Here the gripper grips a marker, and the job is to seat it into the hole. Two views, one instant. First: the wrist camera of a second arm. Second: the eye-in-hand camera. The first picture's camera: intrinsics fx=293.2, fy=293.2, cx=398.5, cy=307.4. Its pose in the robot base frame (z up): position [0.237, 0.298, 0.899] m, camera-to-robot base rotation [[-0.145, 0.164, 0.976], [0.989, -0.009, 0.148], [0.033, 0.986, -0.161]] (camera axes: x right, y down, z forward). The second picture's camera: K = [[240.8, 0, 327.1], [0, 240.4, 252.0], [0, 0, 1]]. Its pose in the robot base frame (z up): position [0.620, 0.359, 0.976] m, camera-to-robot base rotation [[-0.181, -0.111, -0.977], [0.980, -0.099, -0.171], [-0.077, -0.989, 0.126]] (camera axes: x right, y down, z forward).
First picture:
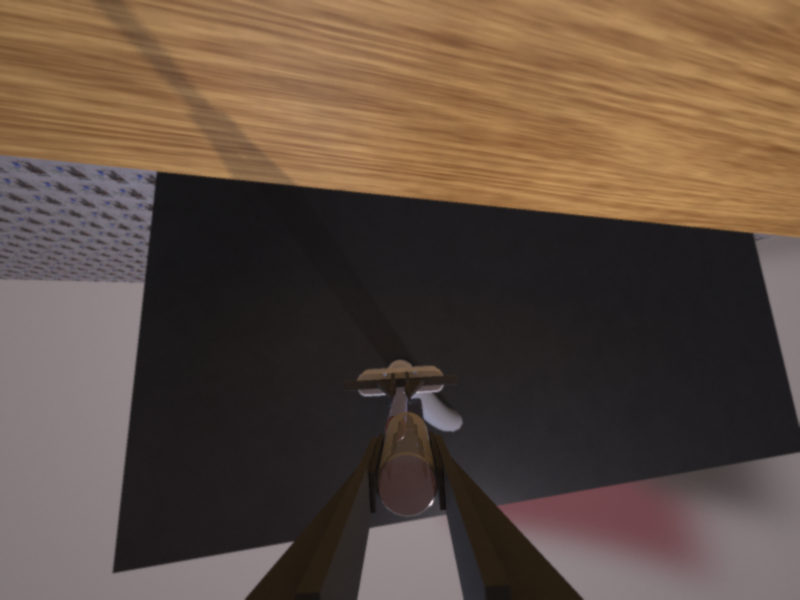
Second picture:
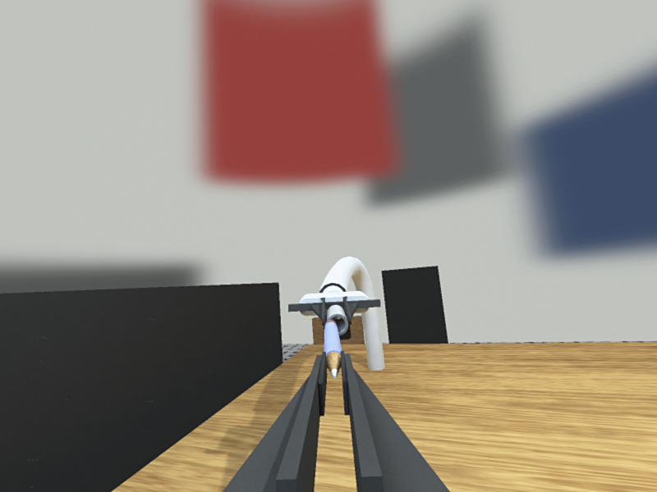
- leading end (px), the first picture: (395, 431)
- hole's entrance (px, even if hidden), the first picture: (407, 432)
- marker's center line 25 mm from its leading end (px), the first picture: (397, 418)
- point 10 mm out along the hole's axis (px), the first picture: (407, 426)
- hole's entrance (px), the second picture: (337, 324)
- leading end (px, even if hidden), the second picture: (330, 325)
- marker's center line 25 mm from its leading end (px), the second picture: (331, 332)
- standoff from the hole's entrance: 5.0 mm
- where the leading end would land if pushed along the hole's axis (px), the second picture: (330, 324)
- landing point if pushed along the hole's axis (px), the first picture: (394, 434)

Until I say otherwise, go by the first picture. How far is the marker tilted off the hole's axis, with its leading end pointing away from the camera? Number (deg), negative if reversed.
-1

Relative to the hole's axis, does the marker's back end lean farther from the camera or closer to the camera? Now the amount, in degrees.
1° farther
